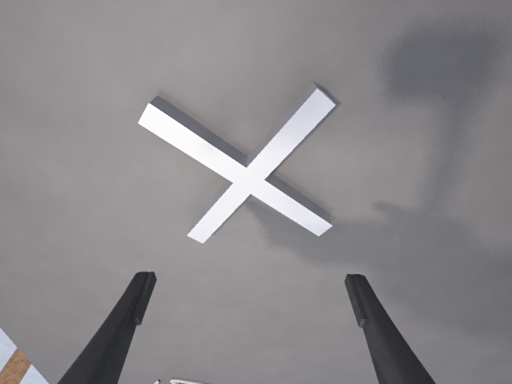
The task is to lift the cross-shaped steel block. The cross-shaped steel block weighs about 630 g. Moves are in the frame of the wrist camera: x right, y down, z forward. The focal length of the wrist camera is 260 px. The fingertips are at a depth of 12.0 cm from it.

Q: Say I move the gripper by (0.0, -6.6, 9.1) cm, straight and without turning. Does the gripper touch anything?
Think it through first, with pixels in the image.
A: Path of the gripper's tip: (251, 276) to (253, 158)
Height above the table: 10.2 cm to -1.1 cm
After 10.3 cm, a finger hits the table at (311, 162).
Answer: Yes.

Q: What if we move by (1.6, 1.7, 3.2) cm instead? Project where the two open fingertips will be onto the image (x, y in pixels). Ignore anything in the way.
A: (204, 286) and (353, 288)

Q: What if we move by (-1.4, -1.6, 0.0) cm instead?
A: (124, 241) and (314, 243)

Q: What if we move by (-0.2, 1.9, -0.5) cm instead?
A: (146, 321) and (344, 323)

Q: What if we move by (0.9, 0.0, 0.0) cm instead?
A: (176, 275) and (365, 277)
